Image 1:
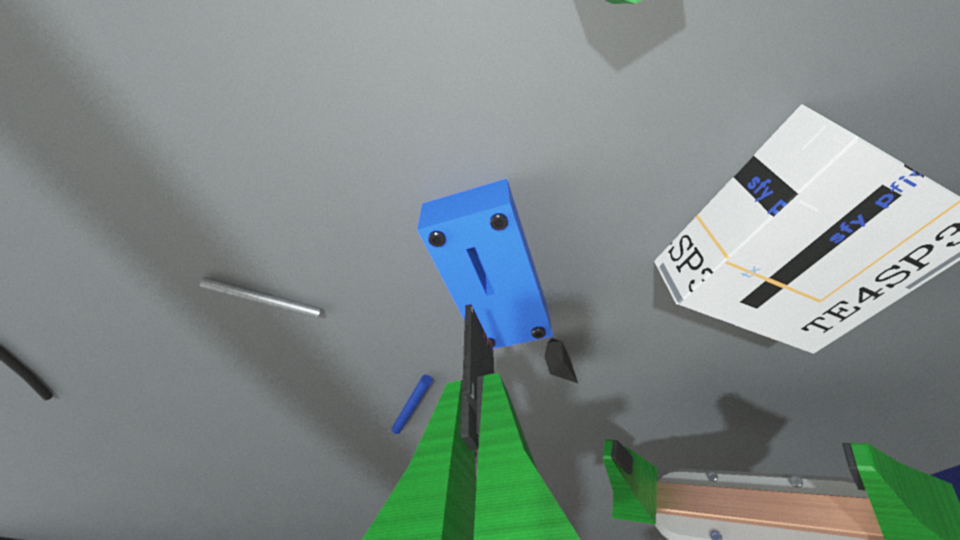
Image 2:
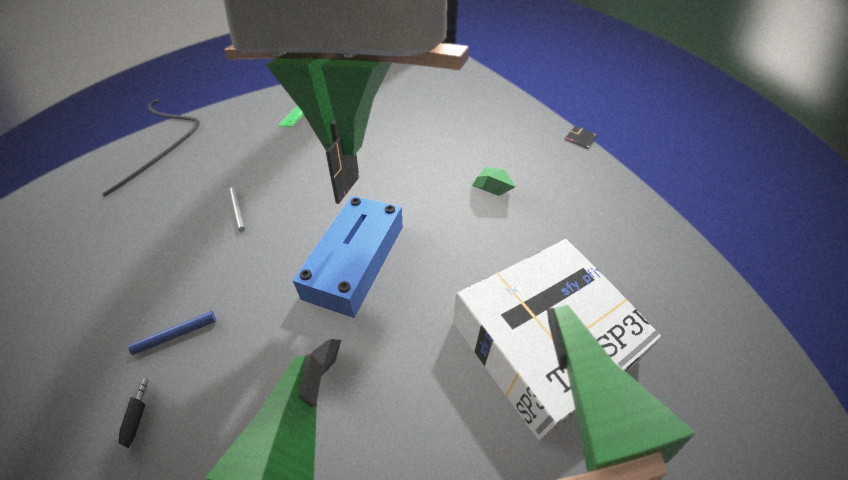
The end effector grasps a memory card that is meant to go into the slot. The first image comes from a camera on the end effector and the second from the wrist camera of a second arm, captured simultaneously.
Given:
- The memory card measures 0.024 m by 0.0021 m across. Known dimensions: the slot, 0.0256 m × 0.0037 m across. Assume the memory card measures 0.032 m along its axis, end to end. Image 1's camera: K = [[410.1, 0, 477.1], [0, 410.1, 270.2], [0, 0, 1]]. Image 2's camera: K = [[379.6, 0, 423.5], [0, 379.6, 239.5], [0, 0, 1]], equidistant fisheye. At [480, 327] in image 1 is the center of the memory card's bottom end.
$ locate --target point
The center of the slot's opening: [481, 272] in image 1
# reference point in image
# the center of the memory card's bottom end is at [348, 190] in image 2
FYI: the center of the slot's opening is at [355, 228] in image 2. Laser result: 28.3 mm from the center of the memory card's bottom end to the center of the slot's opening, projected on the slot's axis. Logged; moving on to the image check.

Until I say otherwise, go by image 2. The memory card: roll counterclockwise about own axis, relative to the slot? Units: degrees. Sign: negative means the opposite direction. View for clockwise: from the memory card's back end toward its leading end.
0

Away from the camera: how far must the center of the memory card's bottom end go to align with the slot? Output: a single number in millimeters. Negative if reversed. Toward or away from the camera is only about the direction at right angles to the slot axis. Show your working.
Image 2: leading end at [348, 190], slot at [355, 228]
Image 1: leading end at [480, 327], slot at [481, 272]
Let g be the gap along the axis, d the offset away from image 2's camera, and s the offset to the right in image 2
s ≈ -0.3 mm
In image 2 it looks 20.9 mm out along the axis: 0.72 g + 0.69 d = 20.9
In image 1 it looks 18.5 mm out along the axis: 0.66 g - 0.48 d - 0.58 s = 18.5
Solving: g = 28.3 mm, d = 0.7 mm
=> -0.7
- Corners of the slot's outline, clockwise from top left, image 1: [465, 249], [475, 246], [495, 294], [486, 296]
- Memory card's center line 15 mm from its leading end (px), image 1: [480, 364]
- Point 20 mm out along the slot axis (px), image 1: [481, 309]
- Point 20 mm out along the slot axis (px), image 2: [350, 202]
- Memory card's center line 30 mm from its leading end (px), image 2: [340, 142]
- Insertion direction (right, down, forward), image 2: [0.00, 0.69, 0.72]
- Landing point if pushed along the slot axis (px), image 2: [354, 228]
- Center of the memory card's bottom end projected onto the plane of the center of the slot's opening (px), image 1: [479, 272]
